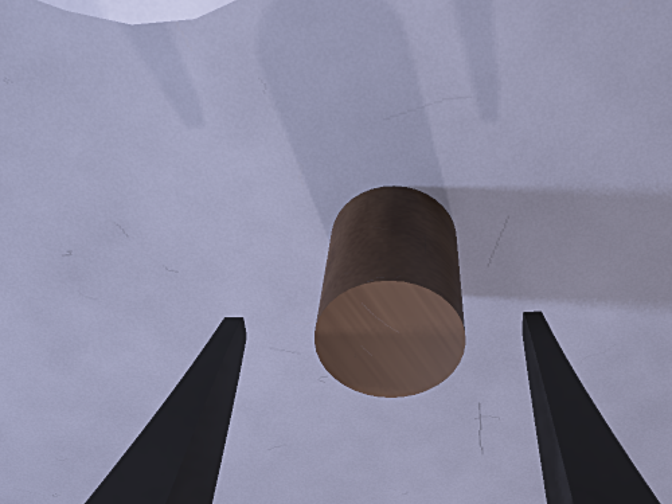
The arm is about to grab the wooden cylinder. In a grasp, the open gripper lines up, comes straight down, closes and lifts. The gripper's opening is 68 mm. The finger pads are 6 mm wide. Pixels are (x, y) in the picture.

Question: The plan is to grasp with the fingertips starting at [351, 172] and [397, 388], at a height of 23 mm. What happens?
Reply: It's held firmly, and lifts cleanly.
